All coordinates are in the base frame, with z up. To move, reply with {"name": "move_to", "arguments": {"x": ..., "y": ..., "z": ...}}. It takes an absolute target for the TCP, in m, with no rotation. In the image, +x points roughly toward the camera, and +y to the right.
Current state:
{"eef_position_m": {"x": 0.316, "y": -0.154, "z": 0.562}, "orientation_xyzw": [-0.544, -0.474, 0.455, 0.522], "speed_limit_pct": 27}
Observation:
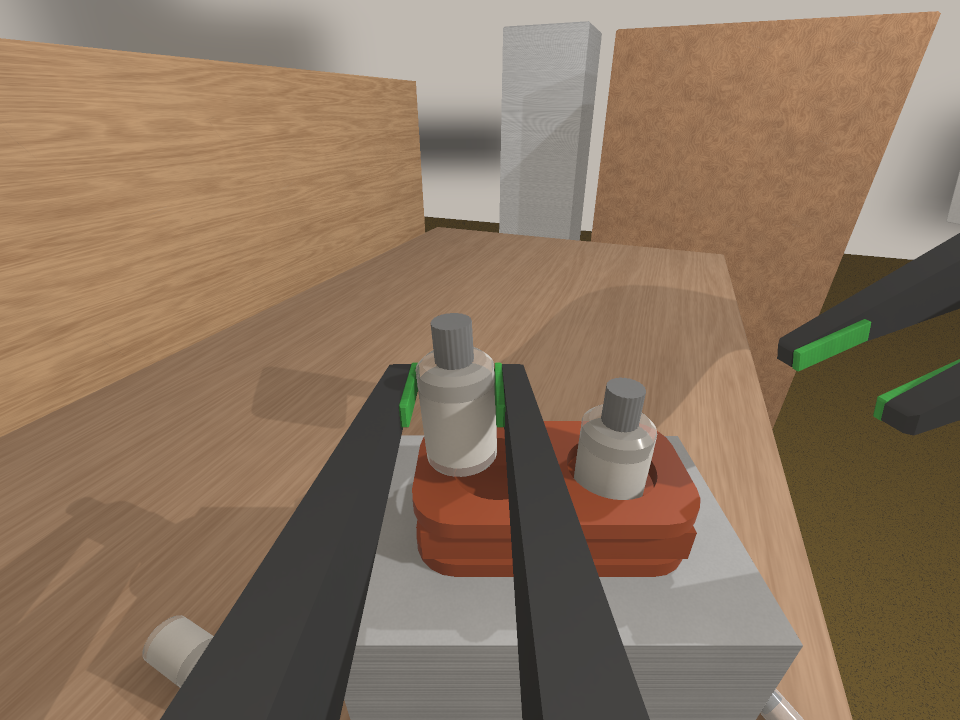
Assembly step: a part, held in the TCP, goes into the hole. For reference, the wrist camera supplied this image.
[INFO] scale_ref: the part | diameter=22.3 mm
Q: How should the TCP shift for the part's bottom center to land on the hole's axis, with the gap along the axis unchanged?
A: {"name": "move_to", "arguments": {"x": 0.318, "y": -0.143, "z": 0.562}}

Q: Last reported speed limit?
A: 27%
